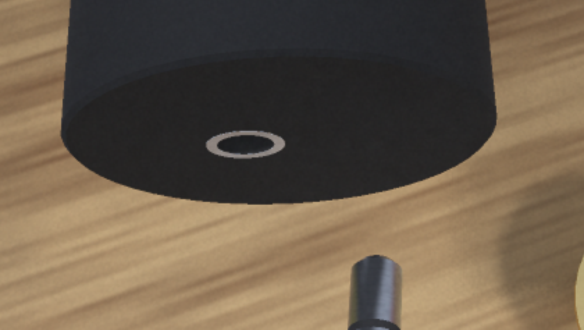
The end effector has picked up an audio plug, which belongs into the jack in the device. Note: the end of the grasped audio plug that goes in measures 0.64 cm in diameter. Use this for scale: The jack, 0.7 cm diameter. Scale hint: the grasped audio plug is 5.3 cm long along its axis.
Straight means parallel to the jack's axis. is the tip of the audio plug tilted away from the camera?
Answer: yes
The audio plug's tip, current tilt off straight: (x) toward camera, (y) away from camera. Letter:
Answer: y
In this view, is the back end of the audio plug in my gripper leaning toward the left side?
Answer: Yes
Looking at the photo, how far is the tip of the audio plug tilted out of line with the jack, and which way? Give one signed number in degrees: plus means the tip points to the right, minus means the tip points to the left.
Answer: 6°
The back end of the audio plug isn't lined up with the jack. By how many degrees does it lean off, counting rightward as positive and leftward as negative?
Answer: -6°
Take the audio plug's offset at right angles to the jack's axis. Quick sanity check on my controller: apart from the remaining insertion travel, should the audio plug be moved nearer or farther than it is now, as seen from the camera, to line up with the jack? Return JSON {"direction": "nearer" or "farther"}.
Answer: {"direction": "nearer"}
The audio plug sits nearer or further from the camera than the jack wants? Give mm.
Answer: Further, 6.5 mm.
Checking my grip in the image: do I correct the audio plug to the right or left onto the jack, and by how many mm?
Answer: Left, 15.7 mm
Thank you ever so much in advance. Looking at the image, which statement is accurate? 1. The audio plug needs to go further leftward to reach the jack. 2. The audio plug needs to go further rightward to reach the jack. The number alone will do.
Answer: 1
